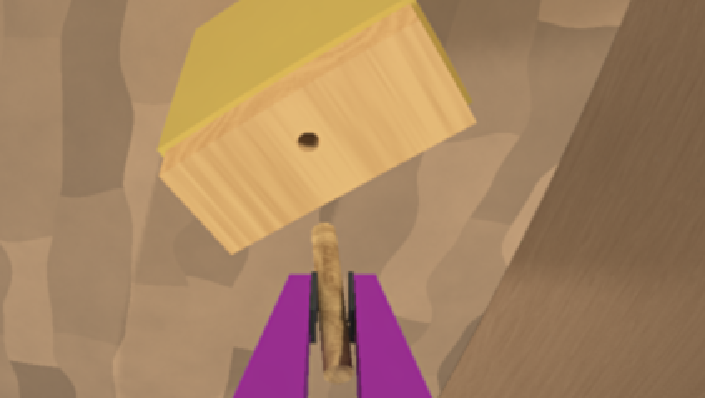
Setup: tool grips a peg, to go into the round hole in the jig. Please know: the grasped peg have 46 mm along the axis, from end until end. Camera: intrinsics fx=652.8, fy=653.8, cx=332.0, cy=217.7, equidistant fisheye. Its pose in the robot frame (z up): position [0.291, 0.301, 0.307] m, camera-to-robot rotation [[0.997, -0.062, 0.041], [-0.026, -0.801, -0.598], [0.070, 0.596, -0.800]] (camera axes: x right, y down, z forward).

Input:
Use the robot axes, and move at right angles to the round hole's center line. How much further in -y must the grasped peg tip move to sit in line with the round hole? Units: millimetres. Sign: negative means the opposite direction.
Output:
-3.6
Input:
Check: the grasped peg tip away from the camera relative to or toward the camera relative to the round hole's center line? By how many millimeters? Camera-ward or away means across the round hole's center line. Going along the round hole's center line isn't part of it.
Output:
3.6 mm away
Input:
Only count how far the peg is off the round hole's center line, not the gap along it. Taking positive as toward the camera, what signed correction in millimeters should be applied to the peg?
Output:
+3.6 mm
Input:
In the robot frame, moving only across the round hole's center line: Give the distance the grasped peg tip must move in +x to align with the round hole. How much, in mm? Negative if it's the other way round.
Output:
-2.1
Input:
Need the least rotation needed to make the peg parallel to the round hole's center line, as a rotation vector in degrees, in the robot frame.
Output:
[-1, 0, 0]
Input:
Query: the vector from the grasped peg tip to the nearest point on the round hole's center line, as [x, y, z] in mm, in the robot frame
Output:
[-2.1, 3.6, 0.0]
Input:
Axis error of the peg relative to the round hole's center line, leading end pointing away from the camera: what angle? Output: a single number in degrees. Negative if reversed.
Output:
-1
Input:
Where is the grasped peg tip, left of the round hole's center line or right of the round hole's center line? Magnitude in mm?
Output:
2.0 mm right
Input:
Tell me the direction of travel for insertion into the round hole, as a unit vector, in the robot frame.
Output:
[0.00, 0.00, -1.00]
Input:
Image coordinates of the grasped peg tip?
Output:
(323, 232)
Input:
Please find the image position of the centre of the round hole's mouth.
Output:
(308, 141)
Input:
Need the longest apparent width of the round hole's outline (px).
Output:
23
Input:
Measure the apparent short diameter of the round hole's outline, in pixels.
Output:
19
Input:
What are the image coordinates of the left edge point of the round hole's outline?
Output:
(297, 142)
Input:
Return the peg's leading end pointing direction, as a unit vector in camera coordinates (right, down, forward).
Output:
[-0.08, -0.61, 0.79]
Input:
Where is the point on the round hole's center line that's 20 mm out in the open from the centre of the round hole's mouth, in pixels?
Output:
(311, 177)
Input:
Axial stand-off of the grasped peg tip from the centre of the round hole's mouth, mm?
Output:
41.0 mm
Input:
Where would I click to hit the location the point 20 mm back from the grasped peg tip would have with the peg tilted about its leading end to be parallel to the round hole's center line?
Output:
(328, 284)
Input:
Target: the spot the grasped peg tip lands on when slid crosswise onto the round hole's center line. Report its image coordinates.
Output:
(314, 222)
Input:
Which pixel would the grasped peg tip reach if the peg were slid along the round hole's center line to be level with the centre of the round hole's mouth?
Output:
(315, 151)
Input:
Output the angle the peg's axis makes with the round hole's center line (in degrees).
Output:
1
